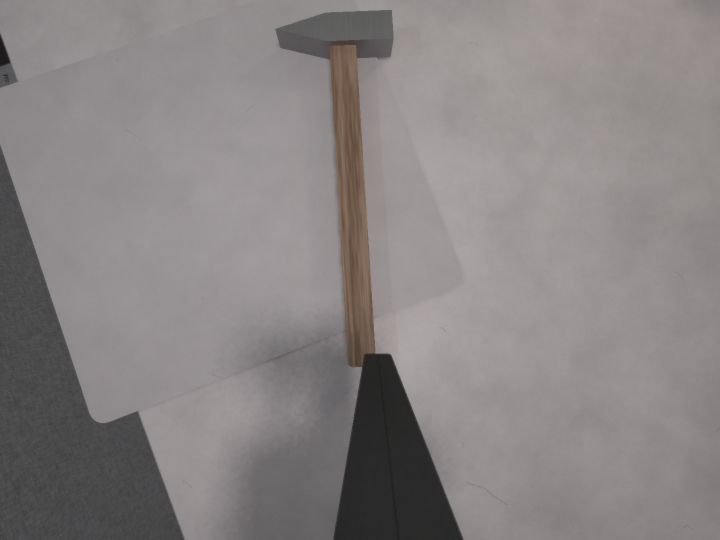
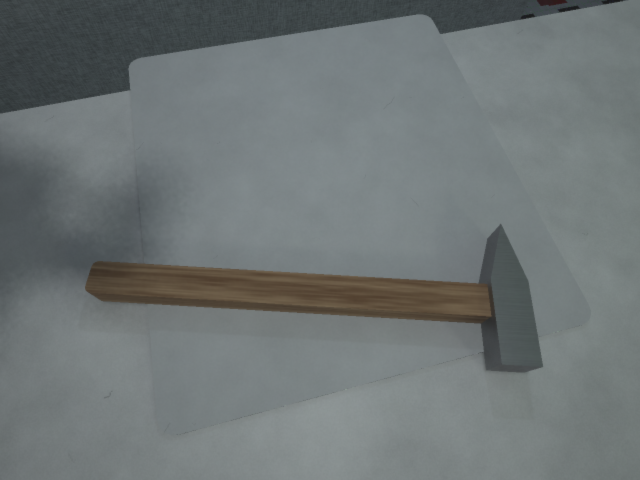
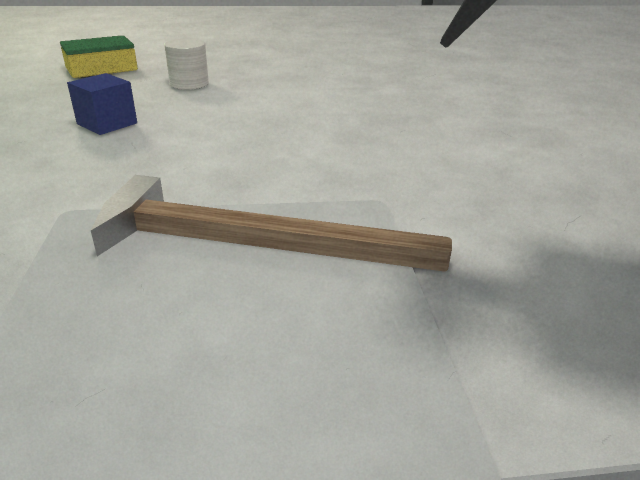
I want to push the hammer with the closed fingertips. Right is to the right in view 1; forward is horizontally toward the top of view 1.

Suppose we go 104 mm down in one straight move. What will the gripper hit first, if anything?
Nothing
